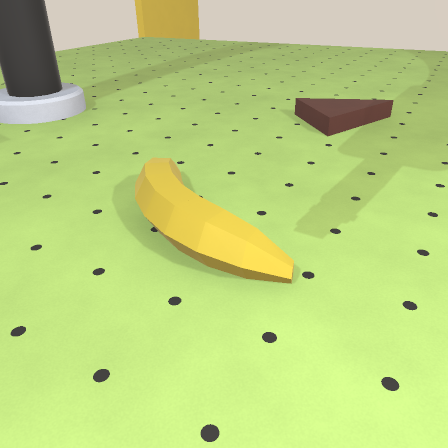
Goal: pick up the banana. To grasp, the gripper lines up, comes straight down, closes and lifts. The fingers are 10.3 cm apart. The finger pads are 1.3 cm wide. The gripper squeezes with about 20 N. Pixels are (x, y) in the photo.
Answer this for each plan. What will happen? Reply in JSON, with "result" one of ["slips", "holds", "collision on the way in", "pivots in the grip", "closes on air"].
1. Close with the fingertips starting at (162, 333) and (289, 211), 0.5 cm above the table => {"result": "holds"}
